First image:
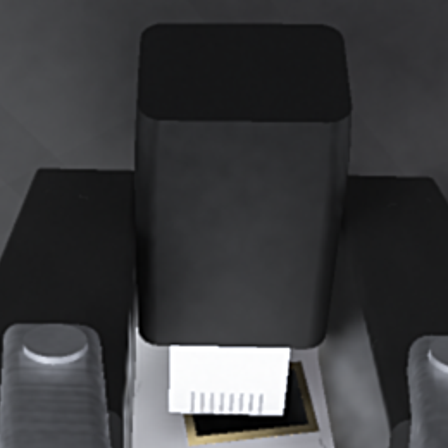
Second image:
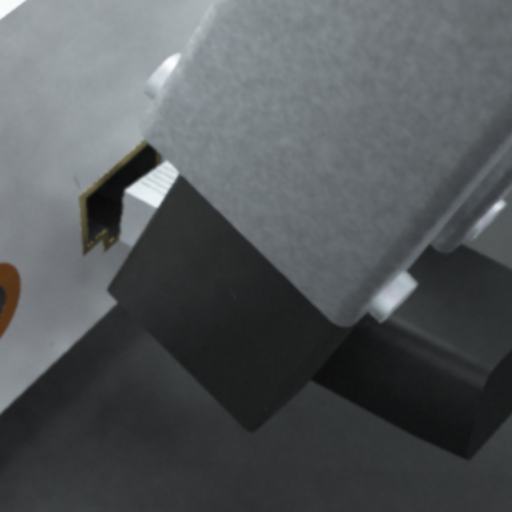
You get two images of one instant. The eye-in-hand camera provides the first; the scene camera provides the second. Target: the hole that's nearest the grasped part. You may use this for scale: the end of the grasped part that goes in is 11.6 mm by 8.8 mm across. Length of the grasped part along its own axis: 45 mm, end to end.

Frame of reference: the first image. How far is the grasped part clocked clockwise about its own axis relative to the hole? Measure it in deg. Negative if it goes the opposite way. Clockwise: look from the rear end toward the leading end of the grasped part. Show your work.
Across its leading end, its midline runs from [170, 386] to [280, 389]
Matched to the hole, that would run from [170, 394] to [279, 381]
So it's rolled about 9° clockwise
Answer: 9
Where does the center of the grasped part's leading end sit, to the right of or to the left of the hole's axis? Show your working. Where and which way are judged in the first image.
Leading end at [225, 388], hole at [246, 402]
Gap along the axis ≈ 2.5 mm
Pushed straight in, it lands at [224, 401]
Its miss has a component of 22.3 px left
Scale that way ≈ 9.45 px/mm
Offset = 22.3 / 9.45 = 2.4 mm
Answer: left
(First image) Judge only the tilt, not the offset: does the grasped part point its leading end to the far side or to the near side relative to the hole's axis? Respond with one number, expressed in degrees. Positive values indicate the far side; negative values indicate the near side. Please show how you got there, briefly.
If it were straight, the grasped part would be seen about 34° from end-on
It's seen about 35° from end-on
Its rear end leans 35 - 34 = 1° to the far side, so its leading end points to the near side
Answer: -1
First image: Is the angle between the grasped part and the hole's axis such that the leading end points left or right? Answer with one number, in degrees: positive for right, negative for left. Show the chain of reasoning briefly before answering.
Leading end at [225, 388]
30 mm back along its center line: [236, 195]
If it were straight, that would be at [241, 201]
The difference has a component of 5.6 px left
At about 11.13 px/mm, that's 5.6 / 11.13 = 0.5 mm
Its rear end leans asin(0.5 / 30) = 1° that way, so its leading end points right
Answer: 1
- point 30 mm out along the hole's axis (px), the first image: [265, 220]
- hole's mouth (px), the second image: [122, 190]
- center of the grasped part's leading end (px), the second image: [153, 190]
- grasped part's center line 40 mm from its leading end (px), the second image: [470, 355]
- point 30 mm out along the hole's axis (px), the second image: [354, 308]
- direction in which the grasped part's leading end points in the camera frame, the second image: [-0.85, -0.41, 0.34]
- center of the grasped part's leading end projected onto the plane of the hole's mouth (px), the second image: [135, 181]
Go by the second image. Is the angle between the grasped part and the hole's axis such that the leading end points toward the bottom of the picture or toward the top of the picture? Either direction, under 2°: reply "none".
none
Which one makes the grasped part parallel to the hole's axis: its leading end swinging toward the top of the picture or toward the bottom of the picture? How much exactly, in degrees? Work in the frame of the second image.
0°
